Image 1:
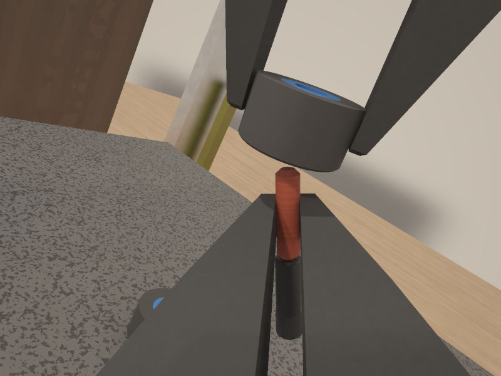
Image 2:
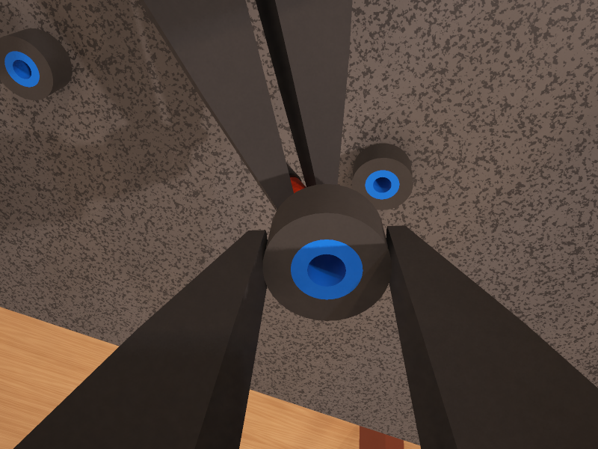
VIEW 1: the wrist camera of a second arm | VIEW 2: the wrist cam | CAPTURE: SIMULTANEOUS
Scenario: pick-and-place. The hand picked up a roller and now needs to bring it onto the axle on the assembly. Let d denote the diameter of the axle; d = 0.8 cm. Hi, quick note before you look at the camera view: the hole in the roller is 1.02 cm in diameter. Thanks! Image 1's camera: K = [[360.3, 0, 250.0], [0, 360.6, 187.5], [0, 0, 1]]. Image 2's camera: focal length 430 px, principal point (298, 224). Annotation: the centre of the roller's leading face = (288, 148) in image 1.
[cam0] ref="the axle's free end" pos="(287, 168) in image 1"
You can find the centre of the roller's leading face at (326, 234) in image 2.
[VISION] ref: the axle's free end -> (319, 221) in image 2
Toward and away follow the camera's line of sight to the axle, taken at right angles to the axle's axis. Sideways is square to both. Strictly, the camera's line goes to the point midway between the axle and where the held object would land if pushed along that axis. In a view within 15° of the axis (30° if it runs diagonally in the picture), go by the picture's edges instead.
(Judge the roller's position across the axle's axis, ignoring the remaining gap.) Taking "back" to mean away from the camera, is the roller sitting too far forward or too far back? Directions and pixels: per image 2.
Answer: too far back
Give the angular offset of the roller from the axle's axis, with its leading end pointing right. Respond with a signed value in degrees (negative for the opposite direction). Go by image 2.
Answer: 17.8
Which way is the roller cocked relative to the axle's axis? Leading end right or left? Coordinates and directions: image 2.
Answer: Right
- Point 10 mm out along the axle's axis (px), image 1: (287, 137)
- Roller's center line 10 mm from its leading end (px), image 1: (299, 118)
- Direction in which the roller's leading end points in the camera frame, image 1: [-0.31, 0.87, 0.38]
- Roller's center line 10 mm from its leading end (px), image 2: (326, 252)
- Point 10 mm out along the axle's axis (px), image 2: (331, 235)
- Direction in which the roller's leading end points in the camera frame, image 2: [0.06, -0.47, 0.88]
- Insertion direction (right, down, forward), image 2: [-0.31, -0.43, 0.85]
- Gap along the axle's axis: 5.9 mm
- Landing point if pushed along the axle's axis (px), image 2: (319, 226)
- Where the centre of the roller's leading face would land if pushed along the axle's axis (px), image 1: (288, 167)
